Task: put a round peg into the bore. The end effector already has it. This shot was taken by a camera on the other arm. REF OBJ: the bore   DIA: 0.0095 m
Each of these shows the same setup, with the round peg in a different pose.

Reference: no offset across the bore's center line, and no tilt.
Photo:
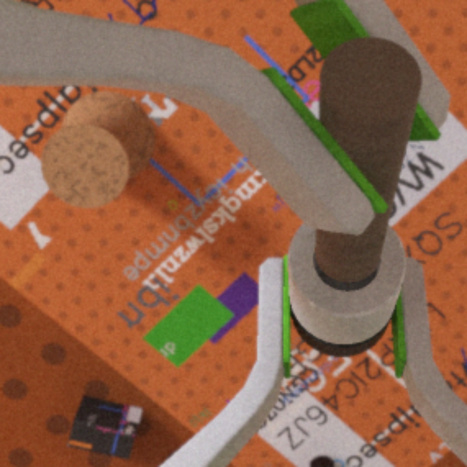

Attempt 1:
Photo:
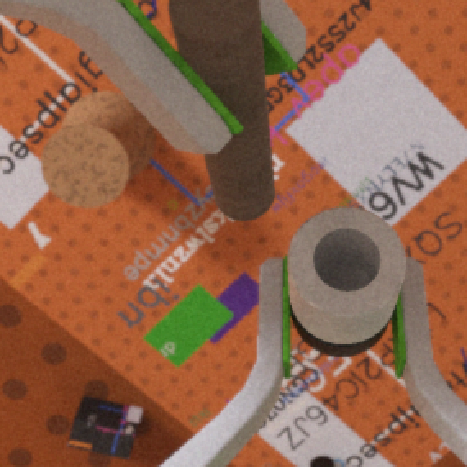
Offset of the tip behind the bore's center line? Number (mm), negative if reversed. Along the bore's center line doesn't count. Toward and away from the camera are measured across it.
+10.6

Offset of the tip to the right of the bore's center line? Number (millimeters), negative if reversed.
-14.3

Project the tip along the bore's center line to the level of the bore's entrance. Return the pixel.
[244, 195]

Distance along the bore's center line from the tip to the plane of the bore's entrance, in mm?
0.6 mm

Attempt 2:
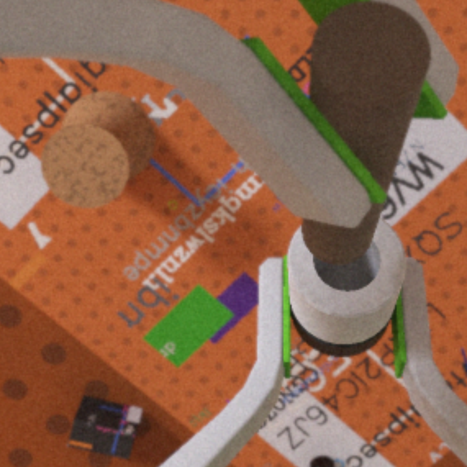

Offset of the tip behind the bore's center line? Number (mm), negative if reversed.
-1.1

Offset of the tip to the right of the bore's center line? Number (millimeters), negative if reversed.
-1.6

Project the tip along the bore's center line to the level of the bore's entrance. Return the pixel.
[334, 265]

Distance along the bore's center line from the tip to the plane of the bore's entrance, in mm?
12.2 mm

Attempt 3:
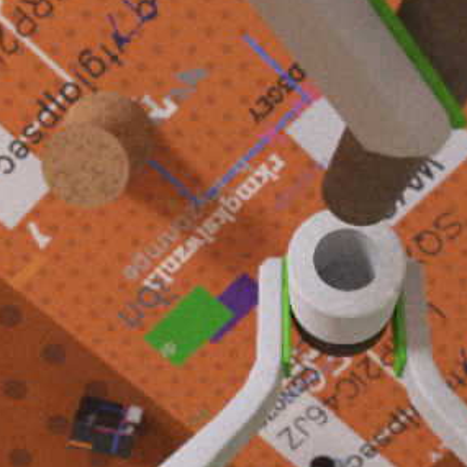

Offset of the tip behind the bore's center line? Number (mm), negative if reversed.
+1.3

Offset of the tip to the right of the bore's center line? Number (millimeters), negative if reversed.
+0.3

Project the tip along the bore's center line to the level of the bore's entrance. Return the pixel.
[349, 251]

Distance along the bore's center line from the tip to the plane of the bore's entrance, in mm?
18.9 mm

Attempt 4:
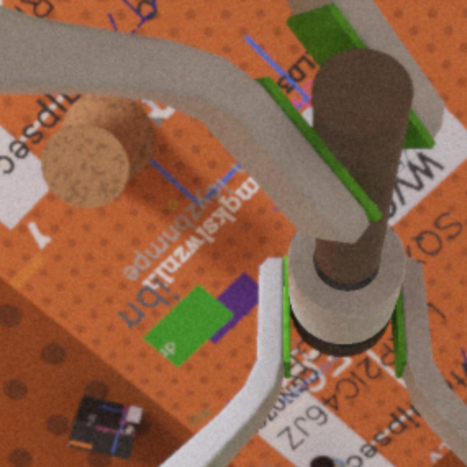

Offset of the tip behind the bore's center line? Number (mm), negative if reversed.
+0.1

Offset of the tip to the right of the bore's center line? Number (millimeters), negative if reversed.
+0.1

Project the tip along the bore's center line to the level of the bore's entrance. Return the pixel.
[347, 258]

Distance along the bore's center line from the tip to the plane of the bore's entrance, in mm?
2.3 mm

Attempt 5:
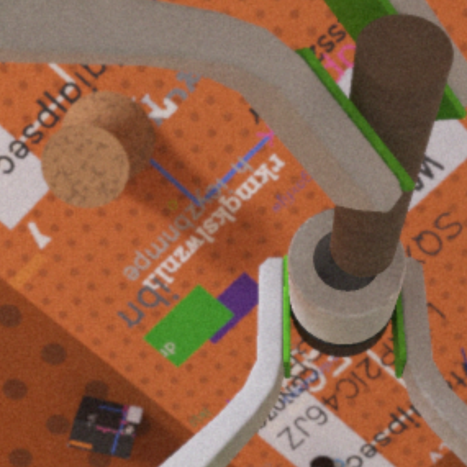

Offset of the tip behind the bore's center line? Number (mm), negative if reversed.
+1.4

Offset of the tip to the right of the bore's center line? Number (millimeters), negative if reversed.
+1.9

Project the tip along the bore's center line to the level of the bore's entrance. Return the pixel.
[361, 252]

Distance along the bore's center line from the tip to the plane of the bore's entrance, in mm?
1.9 mm

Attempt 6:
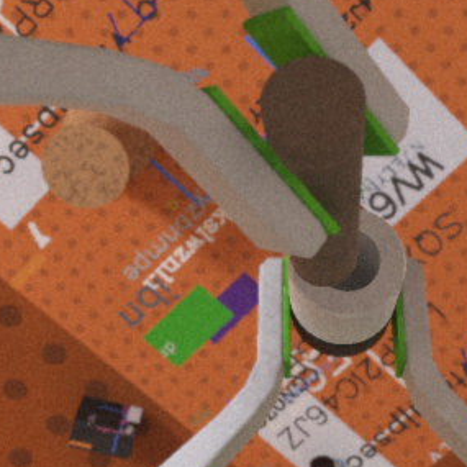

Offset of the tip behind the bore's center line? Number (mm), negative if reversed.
-1.6

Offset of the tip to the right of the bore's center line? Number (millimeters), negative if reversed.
-3.2

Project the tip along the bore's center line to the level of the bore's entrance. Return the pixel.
[323, 267]

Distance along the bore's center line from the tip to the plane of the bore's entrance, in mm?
5.0 mm

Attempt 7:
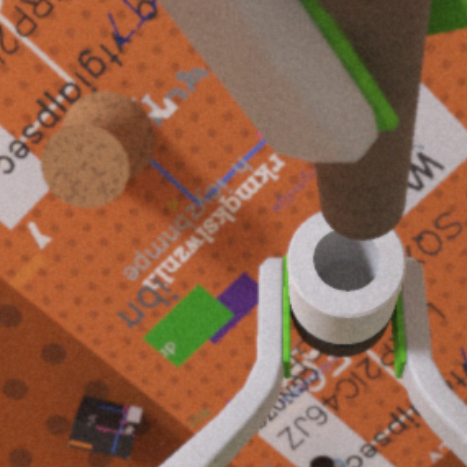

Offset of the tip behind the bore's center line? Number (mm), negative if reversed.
-4.0

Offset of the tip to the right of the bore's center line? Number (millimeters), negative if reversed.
+0.9

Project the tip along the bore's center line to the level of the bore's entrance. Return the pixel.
[349, 286]

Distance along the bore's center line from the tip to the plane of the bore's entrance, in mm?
27.4 mm
